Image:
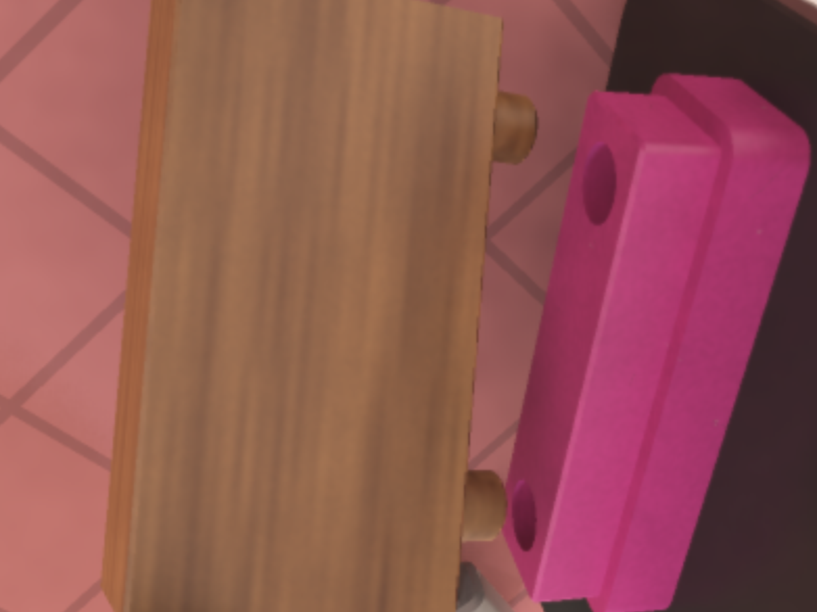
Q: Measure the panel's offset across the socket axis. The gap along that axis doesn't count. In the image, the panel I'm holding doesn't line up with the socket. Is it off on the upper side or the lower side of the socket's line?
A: upper
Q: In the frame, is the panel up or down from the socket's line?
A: It's up from the line in the frame.
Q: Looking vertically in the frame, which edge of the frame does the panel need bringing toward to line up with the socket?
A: The bottom edge
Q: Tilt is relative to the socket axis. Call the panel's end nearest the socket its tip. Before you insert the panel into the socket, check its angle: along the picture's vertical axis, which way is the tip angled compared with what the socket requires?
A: Down
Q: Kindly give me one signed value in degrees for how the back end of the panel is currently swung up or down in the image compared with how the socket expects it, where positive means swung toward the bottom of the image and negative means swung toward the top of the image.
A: -4°
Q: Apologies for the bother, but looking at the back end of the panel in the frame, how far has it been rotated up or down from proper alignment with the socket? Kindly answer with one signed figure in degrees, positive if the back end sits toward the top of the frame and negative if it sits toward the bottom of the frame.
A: +4°
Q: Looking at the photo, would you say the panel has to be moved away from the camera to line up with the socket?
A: No
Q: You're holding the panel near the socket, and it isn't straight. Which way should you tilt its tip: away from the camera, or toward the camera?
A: toward
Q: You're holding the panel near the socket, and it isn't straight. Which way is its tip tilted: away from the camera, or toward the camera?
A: away
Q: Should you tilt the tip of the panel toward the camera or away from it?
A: toward
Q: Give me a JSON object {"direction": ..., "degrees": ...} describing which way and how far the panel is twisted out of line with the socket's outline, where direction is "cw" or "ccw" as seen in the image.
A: {"direction": "ccw", "degrees": 29}
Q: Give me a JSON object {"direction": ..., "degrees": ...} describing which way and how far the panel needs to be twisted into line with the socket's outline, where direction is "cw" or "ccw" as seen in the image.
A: {"direction": "cw", "degrees": 29}
